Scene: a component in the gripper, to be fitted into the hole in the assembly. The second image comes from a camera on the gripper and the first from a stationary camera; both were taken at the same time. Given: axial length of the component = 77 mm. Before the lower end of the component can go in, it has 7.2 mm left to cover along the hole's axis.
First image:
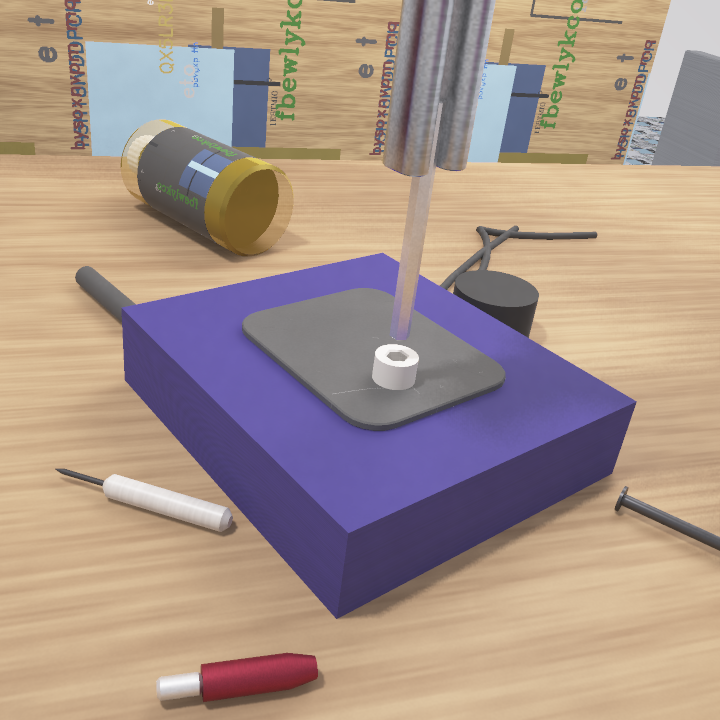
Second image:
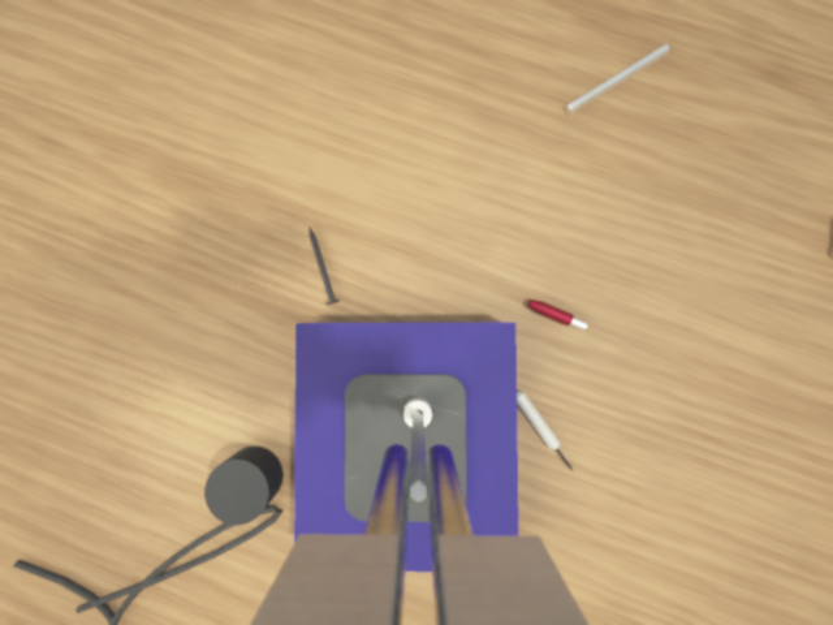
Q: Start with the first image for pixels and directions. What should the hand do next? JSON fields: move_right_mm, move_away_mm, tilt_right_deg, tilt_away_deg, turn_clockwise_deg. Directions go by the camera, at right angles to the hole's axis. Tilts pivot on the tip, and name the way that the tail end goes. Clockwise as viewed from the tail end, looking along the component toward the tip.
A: {"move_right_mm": 0.2, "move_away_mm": 0.0, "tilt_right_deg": 0, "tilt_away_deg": 0, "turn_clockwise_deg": 0}
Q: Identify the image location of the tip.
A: (399, 336)
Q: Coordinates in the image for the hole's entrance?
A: (397, 355)
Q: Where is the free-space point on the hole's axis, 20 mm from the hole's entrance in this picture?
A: (405, 302)
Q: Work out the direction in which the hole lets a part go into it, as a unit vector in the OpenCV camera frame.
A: [-0.10, 0.86, 0.50]
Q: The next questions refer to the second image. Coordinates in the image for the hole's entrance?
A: (417, 414)
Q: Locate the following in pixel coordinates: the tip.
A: (418, 418)
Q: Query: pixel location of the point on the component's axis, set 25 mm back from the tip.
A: (418, 434)
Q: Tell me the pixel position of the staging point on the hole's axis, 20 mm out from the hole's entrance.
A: (417, 426)
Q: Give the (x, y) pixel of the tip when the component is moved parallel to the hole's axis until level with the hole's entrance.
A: (418, 415)
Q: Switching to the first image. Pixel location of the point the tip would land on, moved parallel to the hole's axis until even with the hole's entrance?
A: (396, 355)
